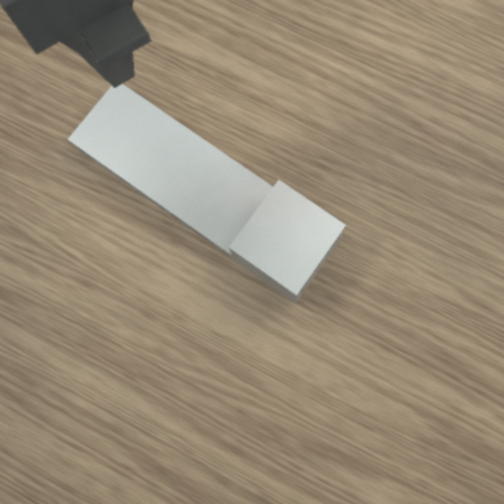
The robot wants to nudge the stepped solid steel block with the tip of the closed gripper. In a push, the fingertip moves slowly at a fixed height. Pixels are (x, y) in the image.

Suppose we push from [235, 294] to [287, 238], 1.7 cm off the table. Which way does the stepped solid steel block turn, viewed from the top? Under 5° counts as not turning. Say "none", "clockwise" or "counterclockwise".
counterclockwise
